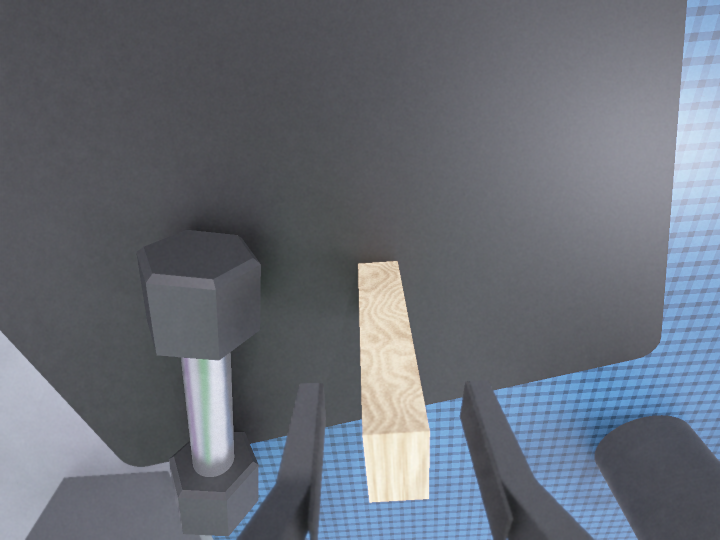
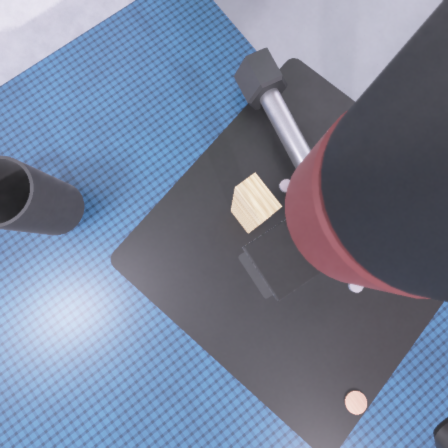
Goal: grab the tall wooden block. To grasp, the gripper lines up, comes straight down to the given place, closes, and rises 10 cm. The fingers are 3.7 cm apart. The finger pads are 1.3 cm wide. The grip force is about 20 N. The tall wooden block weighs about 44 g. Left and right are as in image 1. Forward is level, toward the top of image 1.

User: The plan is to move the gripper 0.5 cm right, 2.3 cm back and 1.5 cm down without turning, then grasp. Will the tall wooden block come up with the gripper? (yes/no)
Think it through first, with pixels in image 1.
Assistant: Open fingertips: (344, 415) and (458, 413)
Their height above the table: 9.5 cm
Way in: clear.
The fingers overlap it by 1.0 cm from their tips.
Width at the pads: 1.9 cm
Once gripped, the pads press on it head-on.
Weight: about 44 g
Center of mass: (386, 357), 1.4 cm horizontally from the middle of where it's gripped
The pads can hold that.
Answer: yes
